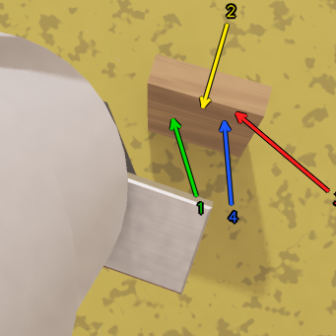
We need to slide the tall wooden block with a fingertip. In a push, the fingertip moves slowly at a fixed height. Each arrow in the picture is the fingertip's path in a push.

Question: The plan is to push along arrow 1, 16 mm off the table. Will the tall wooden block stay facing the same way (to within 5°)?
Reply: No.
